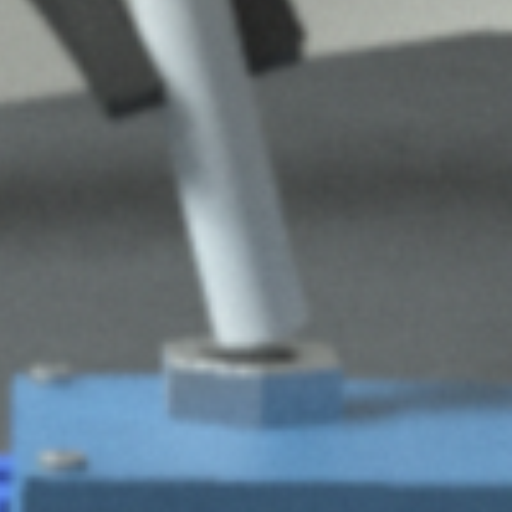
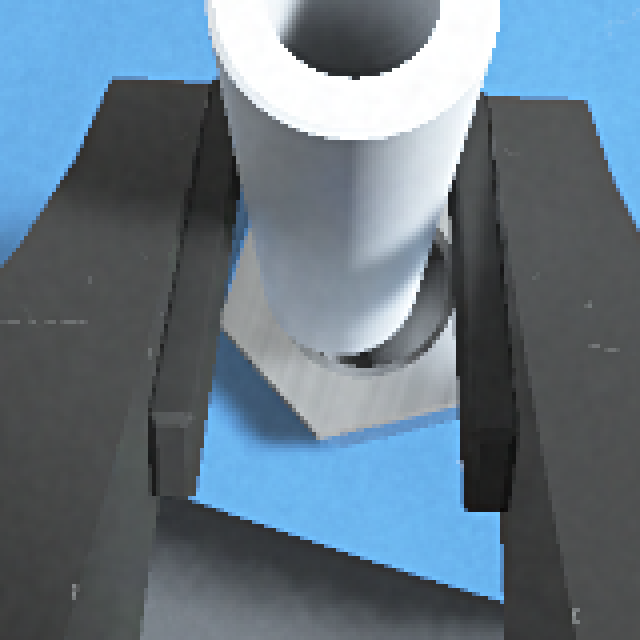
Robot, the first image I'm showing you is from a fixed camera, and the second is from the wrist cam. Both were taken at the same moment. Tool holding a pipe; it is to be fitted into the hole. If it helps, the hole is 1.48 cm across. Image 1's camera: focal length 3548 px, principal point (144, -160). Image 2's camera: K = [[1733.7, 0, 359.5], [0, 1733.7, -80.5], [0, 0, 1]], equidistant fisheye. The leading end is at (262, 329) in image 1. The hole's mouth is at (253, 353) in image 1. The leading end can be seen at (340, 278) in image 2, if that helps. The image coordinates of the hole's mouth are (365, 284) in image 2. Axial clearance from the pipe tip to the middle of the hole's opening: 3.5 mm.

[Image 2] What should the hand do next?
Swing the pipe's back end 16.2° left, pivoting on its leading end. Shift the pipe 1.4 mm right. Then slide it straight in.
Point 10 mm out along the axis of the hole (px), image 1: (255, 285)
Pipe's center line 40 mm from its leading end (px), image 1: (199, 71)
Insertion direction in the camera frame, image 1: [-0.03, 1.00, 0.04]
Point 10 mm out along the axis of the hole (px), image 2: (335, 265)
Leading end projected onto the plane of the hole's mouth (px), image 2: (350, 285)
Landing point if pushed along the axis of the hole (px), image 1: (261, 352)
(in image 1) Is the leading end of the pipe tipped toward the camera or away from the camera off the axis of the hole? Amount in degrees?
Away, 6.1°
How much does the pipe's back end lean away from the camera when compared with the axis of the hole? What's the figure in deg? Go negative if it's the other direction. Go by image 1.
-6.1
